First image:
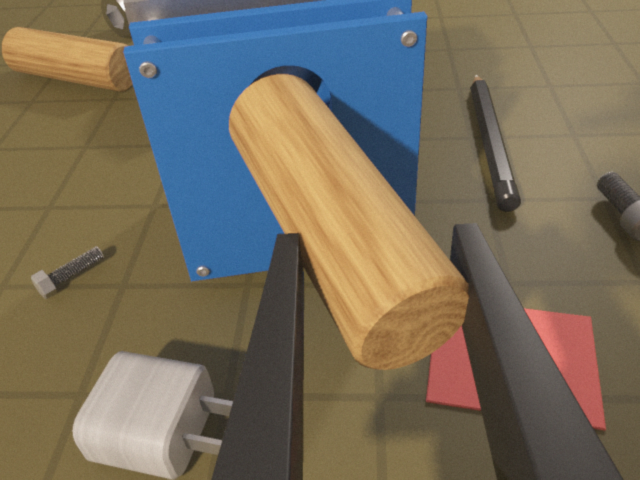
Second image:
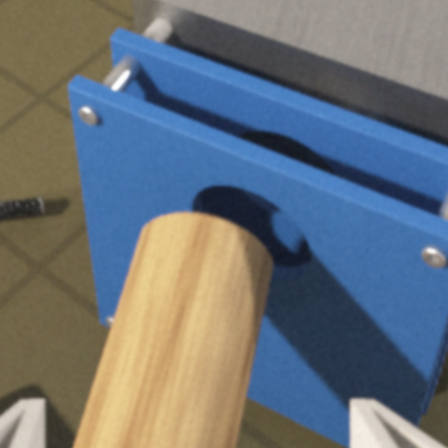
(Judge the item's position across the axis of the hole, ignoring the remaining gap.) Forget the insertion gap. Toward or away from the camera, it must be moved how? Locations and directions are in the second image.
Away from the camera
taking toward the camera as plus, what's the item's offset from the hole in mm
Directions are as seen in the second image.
+1.9 mm
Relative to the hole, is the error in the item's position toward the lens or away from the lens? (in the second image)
Toward the lens
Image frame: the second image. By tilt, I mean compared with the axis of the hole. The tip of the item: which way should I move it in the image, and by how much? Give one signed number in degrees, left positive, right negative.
-15.5°
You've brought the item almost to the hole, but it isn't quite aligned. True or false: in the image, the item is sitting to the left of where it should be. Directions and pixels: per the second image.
True
